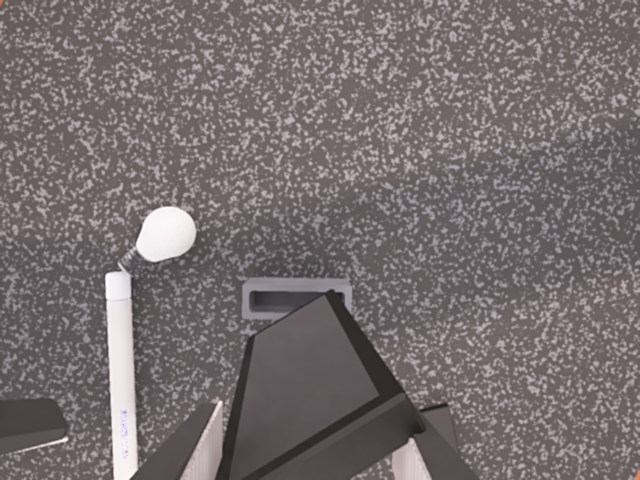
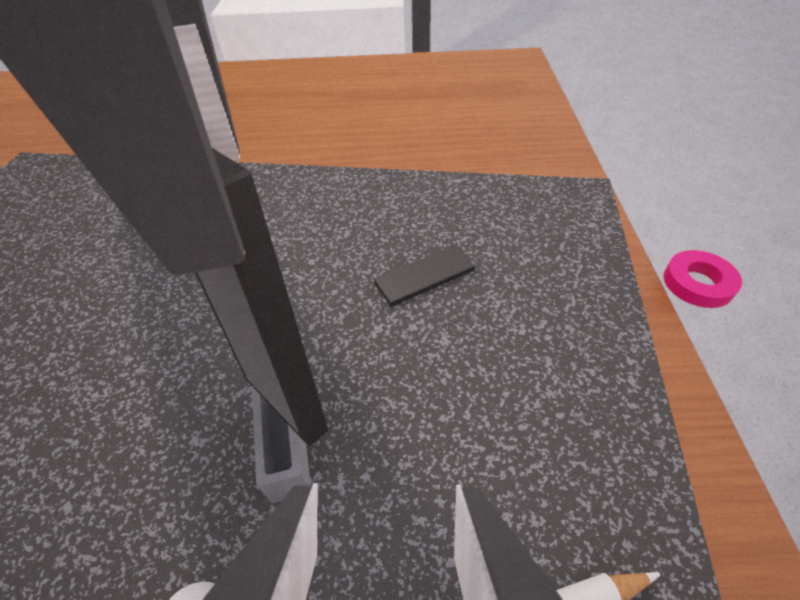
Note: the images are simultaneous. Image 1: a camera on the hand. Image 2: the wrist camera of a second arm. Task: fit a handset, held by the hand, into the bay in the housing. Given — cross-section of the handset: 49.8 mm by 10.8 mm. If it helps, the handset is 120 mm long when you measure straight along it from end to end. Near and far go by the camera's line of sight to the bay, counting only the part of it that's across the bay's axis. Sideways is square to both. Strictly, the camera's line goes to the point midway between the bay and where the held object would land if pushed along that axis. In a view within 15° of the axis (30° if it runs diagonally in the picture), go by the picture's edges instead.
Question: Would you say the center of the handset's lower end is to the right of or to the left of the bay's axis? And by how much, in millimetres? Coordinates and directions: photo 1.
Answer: Left, 0.6 mm
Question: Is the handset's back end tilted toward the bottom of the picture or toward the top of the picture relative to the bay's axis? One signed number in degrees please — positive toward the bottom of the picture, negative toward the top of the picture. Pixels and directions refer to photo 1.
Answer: 1
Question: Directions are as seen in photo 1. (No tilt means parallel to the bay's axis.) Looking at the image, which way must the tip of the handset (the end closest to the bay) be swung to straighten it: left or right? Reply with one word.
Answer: right
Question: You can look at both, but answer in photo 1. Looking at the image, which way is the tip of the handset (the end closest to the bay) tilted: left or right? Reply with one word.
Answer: left
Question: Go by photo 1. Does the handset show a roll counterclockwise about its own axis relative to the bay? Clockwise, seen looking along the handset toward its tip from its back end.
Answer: Yes
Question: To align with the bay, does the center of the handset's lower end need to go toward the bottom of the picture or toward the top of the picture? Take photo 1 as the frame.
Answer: Up
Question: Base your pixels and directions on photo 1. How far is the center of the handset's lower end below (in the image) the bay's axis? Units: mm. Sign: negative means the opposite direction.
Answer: 7.4
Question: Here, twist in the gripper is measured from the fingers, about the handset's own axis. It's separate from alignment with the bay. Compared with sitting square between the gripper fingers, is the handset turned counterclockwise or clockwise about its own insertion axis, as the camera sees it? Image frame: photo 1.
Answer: Counterclockwise
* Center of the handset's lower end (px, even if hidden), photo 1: (295, 321)
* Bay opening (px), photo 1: (297, 302)
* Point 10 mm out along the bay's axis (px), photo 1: (296, 306)
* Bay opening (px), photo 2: (274, 418)
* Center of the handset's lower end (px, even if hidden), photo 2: (285, 403)
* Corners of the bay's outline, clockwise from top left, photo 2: (258, 375), (282, 369), (292, 468), (264, 475)
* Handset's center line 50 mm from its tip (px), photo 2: (254, 327)
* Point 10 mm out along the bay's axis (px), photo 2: (268, 408)
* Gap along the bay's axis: 11.1 mm
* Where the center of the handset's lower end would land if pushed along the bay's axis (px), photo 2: (290, 415)
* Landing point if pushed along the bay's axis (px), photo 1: (296, 316)
